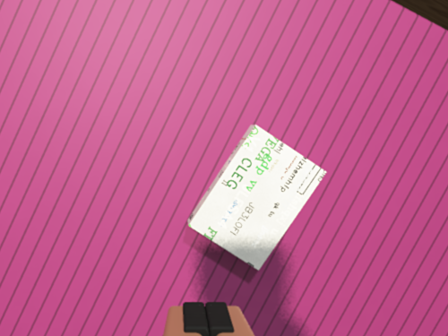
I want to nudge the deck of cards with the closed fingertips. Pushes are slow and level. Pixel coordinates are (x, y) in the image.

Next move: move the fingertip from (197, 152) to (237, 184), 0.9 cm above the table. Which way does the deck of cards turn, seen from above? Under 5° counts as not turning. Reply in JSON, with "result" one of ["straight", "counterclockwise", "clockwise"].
{"result": "straight"}

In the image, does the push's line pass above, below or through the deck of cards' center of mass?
Through it

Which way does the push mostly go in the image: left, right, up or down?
right
